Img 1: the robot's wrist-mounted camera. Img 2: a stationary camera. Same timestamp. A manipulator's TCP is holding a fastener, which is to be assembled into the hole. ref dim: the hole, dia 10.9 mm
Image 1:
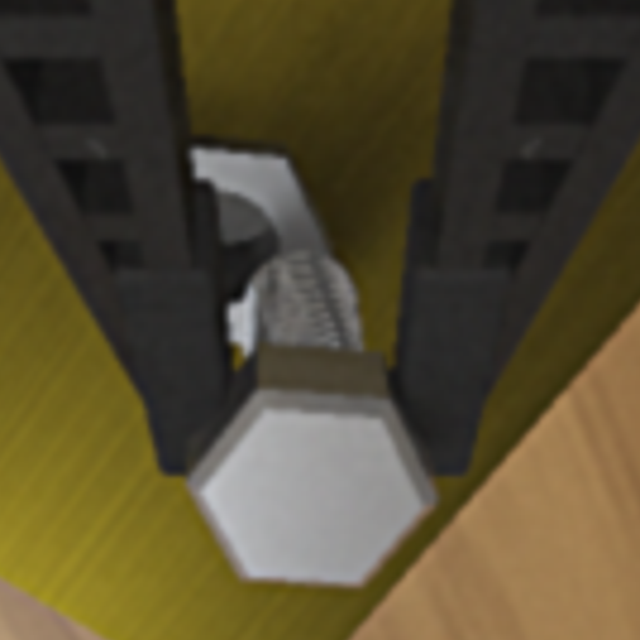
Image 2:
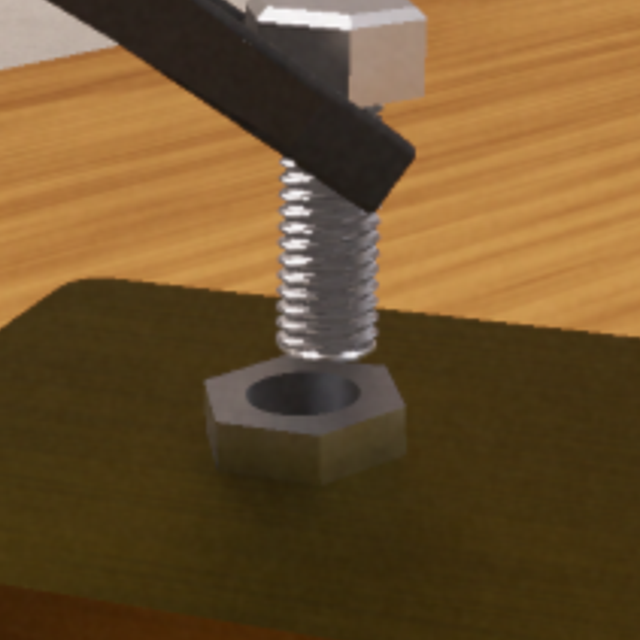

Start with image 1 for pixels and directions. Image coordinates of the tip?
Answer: (301, 299)
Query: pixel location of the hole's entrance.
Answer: (219, 249)
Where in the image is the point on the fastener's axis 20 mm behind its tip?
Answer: (307, 405)
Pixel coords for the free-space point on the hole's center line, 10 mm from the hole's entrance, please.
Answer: (212, 288)
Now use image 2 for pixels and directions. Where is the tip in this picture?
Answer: (326, 347)
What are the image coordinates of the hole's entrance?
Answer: (303, 393)
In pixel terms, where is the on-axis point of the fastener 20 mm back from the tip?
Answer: (331, 146)
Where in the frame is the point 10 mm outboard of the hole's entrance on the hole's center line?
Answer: (300, 293)
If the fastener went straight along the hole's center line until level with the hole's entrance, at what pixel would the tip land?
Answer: (326, 360)
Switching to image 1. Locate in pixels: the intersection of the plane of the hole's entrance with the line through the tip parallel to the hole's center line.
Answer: (301, 293)
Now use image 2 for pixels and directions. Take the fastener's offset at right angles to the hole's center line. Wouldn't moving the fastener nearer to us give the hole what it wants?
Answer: Yes
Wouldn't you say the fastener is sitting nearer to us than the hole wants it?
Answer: No
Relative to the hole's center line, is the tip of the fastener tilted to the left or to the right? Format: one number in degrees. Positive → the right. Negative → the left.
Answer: -3
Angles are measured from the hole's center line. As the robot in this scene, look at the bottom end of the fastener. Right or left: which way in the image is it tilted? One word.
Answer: left
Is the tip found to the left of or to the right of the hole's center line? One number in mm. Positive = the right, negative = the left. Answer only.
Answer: +2
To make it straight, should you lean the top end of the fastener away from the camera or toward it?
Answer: toward
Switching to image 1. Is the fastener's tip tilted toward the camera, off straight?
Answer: Yes.
